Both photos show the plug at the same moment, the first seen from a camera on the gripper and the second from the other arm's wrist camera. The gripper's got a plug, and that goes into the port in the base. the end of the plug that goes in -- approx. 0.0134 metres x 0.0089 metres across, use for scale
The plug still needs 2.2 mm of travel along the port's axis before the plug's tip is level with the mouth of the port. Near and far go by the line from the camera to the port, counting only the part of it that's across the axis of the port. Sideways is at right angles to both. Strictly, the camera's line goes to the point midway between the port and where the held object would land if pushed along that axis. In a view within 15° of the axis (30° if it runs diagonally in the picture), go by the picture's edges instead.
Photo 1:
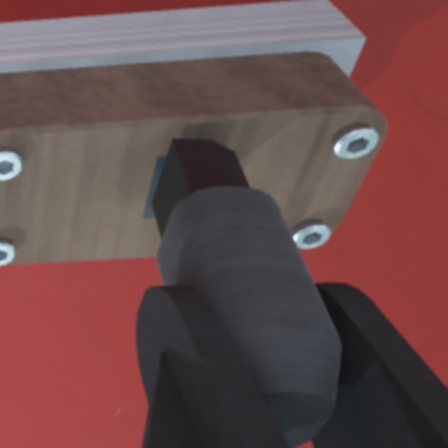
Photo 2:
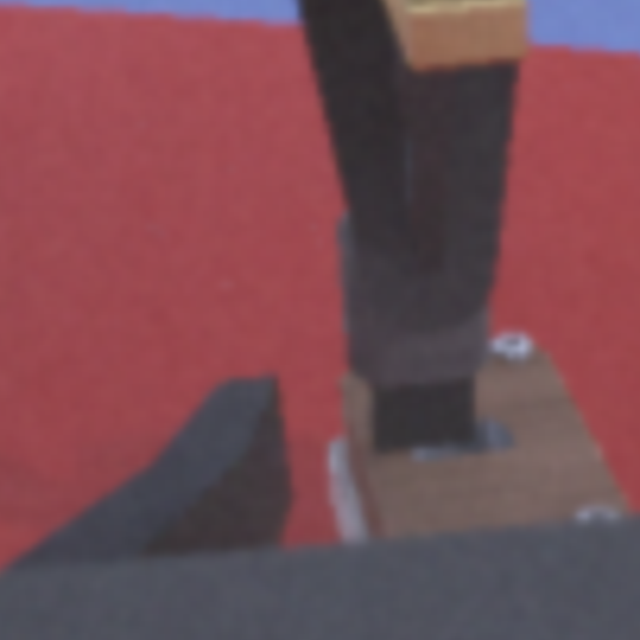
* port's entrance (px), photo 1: (180, 186)
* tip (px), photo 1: (192, 172)
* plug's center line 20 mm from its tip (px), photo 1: (231, 284)
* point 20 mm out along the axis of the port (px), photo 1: (233, 295)
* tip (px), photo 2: (421, 430)
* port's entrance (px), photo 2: (460, 438)
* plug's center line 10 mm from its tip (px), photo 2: (418, 368)
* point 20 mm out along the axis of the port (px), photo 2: (452, 305)
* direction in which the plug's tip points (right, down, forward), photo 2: [0.04, 0.83, 0.55]
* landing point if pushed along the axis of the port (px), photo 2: (422, 444)
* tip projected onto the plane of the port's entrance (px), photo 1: (187, 162)
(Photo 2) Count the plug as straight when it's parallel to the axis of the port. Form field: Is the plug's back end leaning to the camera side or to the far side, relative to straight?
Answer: The back end leans 7° to the camera side.
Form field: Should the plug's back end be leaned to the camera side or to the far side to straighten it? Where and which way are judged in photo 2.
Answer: The back end should be leaned 7° to the far side.
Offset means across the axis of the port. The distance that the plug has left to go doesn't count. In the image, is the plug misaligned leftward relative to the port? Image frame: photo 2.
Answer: Yes
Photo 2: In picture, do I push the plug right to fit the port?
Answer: Yes
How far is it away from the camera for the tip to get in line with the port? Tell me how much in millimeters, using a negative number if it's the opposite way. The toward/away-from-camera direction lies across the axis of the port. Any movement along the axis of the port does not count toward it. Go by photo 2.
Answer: 0.8
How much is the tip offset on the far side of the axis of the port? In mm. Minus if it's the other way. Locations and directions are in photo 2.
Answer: -0.8
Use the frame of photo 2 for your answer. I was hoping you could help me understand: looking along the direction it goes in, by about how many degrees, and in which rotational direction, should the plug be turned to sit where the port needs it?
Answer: 3° counterclockwise
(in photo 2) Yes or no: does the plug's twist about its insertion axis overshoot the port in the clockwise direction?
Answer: Yes
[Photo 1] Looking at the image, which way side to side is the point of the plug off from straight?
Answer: Right
